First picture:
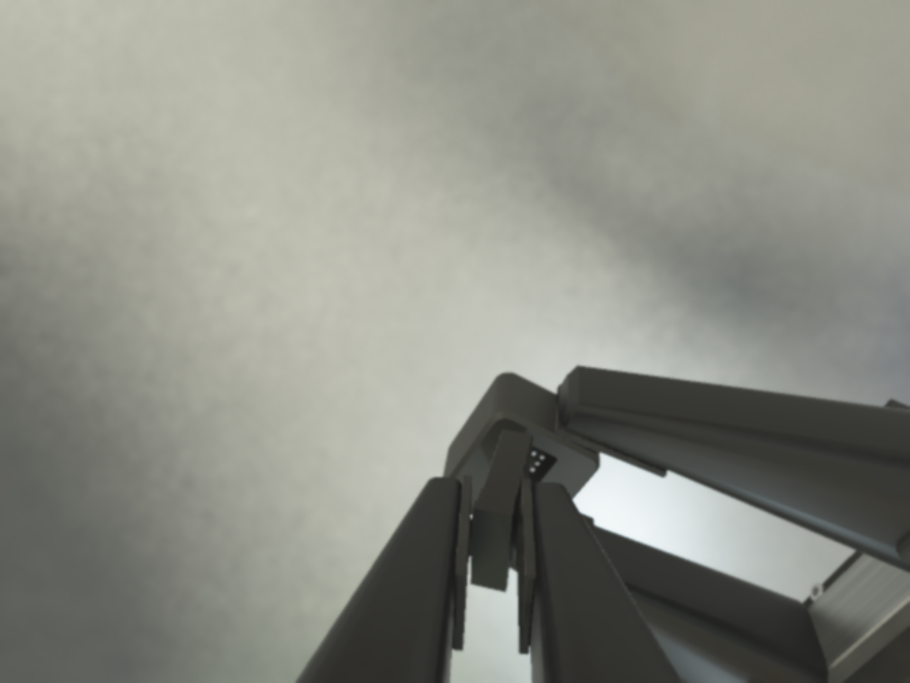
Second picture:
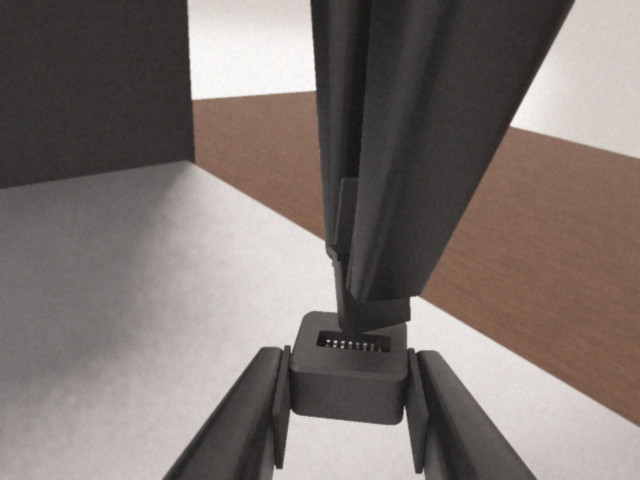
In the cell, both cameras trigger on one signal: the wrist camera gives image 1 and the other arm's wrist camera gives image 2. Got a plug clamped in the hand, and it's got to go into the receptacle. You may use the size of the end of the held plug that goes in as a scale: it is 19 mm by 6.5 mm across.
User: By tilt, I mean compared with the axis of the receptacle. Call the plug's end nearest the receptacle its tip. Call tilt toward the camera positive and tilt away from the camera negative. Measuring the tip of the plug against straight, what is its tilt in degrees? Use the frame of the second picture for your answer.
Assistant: +7°
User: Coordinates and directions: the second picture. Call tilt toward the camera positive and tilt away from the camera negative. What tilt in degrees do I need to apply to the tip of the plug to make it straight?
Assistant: -7°
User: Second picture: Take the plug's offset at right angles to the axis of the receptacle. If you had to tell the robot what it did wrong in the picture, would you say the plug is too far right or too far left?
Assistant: I'd say it's too far right.
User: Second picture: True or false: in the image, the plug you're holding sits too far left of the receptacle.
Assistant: False
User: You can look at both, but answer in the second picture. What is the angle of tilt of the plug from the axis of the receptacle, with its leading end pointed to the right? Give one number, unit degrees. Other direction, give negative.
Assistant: 5
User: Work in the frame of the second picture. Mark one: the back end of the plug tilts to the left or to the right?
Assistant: left
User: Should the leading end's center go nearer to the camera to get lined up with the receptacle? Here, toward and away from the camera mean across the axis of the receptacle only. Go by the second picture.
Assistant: Yes
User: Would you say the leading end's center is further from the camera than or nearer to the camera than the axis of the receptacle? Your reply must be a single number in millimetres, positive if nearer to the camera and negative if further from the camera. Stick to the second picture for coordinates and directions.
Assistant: -4.1
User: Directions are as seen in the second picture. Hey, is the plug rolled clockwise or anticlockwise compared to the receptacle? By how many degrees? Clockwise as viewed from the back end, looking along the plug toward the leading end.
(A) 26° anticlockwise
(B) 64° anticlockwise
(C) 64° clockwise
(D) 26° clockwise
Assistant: A
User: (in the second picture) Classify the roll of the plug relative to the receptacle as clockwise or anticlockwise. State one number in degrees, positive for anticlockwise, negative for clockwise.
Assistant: 26
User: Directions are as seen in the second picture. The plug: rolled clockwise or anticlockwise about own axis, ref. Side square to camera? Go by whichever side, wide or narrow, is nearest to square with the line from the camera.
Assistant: Anticlockwise
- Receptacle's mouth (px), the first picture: (521,481)
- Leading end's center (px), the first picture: (515,466)
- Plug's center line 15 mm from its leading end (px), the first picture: (499,518)
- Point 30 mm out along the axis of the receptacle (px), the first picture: (515,593)
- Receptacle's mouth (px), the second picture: (353,341)
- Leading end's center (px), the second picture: (374,323)
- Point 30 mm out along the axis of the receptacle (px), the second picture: (356,240)
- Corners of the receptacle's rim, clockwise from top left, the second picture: (319,329), (391,336), (390,352), (315,346)
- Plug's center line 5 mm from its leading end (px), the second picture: (373,307)
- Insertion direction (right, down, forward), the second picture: [0.01, 0.89, 0.45]
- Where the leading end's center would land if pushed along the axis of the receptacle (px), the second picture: (374,332)
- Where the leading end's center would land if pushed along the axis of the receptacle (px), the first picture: (515,457)
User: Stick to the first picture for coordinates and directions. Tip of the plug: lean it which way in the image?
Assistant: Left
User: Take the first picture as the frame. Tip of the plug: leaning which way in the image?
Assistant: Right
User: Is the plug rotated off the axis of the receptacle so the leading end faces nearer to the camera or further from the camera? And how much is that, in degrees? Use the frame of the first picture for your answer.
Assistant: 2° nearer
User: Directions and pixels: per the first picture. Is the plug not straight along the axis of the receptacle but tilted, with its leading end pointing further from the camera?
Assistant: No
